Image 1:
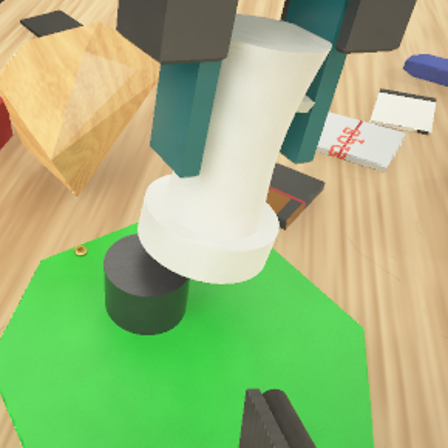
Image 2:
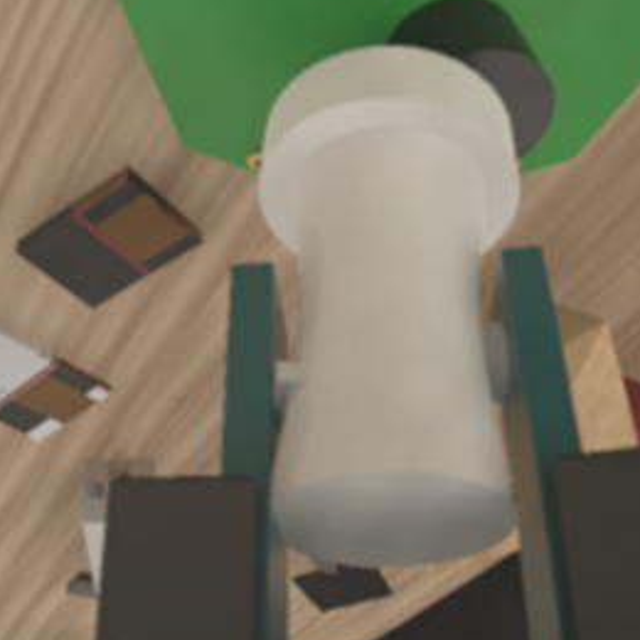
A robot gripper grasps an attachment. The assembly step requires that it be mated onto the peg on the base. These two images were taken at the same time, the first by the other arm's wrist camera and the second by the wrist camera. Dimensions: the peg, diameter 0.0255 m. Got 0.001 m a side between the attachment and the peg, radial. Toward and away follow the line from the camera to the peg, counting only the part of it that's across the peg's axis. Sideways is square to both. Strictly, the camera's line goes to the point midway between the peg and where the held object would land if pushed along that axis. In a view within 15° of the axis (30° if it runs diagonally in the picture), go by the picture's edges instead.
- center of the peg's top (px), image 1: (146, 262)
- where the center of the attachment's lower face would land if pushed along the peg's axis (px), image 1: (199, 251)

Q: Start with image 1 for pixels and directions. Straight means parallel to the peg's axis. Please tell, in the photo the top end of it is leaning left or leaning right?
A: right

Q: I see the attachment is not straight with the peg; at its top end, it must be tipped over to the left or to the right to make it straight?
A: It must be tipped to the left.

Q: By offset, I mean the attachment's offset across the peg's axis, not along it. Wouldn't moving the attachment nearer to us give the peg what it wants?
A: Yes

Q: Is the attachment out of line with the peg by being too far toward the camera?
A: No
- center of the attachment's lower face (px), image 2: (388, 145)
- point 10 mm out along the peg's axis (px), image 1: (147, 238)
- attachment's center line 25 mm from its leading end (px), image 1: (224, 166)
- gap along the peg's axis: 4.9 mm
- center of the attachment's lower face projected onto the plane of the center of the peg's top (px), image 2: (382, 125)
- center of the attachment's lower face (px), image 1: (200, 240)
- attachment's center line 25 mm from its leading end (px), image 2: (389, 273)

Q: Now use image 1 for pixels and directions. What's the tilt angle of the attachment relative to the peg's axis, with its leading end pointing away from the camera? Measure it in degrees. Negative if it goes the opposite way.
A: -8

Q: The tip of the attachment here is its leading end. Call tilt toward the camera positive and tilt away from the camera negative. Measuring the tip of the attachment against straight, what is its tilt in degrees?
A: +8°
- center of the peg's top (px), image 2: (481, 117)
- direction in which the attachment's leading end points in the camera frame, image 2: [0.03, -0.72, 0.70]
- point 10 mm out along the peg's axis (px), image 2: (500, 156)
